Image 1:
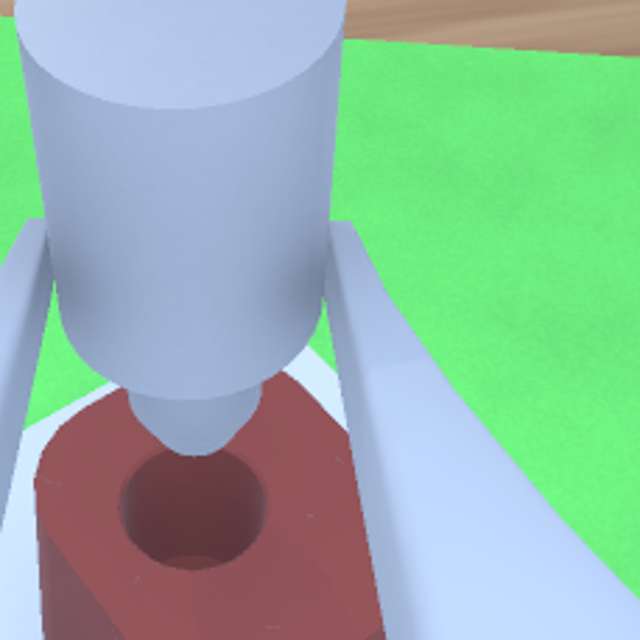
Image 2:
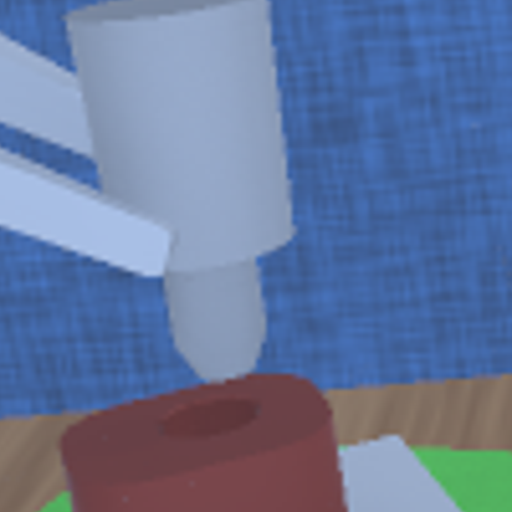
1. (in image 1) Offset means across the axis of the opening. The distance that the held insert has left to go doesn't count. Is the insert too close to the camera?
No.
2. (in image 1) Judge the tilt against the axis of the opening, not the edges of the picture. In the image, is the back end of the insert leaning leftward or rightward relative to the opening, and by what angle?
Leftward, 2°
